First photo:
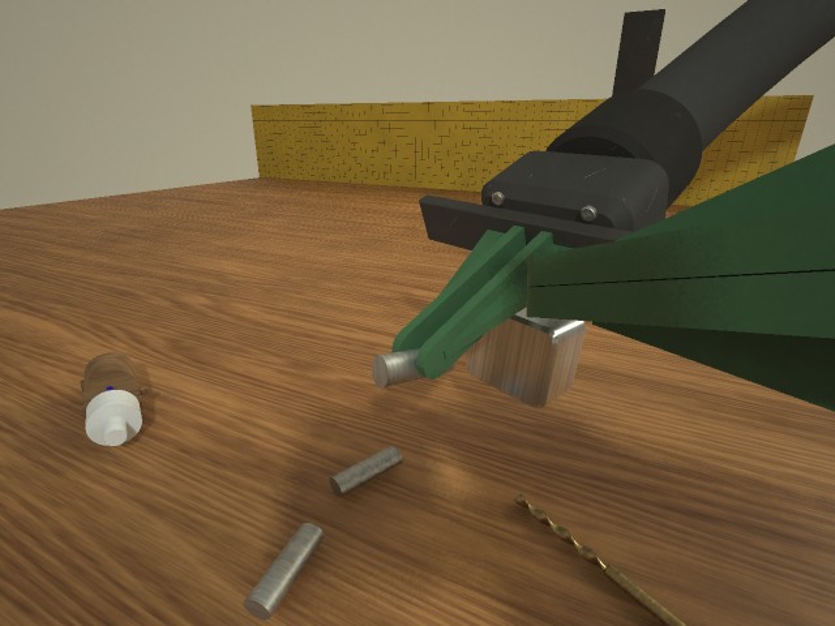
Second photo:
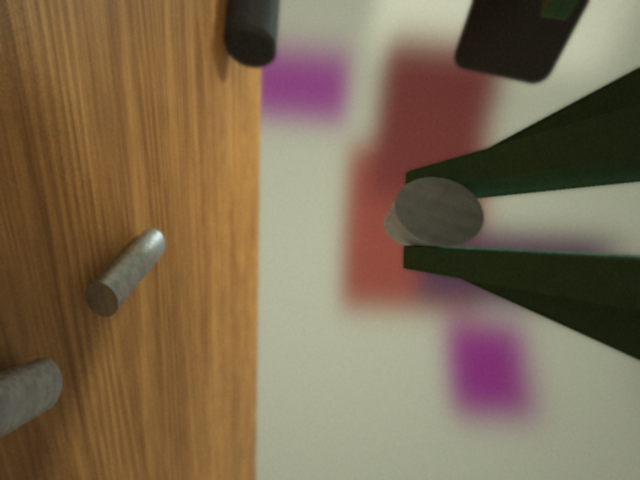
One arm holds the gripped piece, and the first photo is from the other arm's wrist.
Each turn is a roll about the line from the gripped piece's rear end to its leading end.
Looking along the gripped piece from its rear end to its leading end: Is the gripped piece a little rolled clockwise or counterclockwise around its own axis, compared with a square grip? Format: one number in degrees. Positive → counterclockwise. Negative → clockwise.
-19
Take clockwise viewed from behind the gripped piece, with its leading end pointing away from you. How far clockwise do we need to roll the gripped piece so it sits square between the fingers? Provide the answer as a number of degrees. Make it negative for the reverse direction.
-19
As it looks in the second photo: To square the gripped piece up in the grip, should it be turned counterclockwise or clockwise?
Counterclockwise
